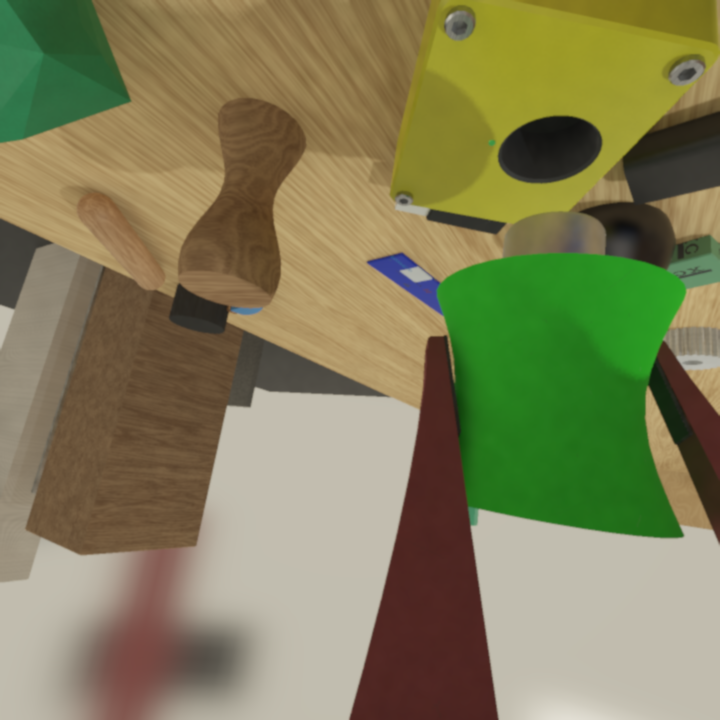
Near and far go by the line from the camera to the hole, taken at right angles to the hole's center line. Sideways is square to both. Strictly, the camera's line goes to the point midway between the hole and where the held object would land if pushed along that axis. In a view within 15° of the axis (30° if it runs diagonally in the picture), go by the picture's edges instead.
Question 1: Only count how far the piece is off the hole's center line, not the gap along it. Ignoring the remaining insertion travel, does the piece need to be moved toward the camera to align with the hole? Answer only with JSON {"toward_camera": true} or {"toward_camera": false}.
{"toward_camera": false}
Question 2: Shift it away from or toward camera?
Away
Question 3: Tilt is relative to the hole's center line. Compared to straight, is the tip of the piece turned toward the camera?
Yes
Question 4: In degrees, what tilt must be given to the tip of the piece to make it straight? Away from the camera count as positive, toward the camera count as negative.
+4°
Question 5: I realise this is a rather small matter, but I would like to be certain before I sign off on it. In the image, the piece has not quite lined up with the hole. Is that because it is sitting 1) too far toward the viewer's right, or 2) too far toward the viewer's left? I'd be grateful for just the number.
1
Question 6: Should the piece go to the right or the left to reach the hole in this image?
The left
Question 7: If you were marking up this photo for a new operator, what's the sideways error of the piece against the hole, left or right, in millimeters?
Right, 2 mm
